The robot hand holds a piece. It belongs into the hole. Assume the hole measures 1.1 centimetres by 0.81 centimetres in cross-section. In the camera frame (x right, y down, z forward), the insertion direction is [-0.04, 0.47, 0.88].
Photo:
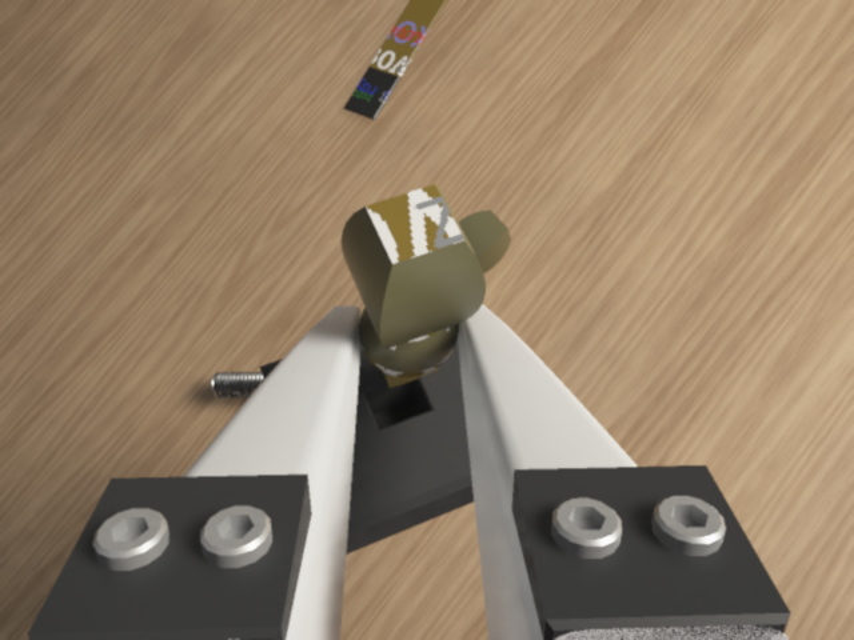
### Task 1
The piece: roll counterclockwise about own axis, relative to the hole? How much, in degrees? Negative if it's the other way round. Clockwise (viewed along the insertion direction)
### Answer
+0.3
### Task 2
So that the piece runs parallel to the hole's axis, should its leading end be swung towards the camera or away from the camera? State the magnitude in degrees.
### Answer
Away, 0.2°
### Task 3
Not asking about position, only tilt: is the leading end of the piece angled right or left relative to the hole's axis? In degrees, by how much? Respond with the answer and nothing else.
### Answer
Left, 0.1°
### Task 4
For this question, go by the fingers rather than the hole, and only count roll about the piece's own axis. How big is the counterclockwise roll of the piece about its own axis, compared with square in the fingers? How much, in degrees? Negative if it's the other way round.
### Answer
+21.5
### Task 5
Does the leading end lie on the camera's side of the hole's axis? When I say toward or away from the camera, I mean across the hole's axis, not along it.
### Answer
No
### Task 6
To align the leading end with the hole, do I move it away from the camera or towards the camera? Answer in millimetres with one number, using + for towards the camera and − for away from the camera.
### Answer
+3.9
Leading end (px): [406, 375]
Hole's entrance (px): [397, 400]
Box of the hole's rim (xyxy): [364, 373, 431, 429]
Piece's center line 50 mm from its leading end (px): [414, 225]
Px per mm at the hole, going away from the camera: 4.8
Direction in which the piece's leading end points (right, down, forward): [-0.05, 0.47, 0.88]
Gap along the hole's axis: 3.6 mm
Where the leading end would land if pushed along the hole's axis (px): [406, 382]
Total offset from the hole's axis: 4.2 mm
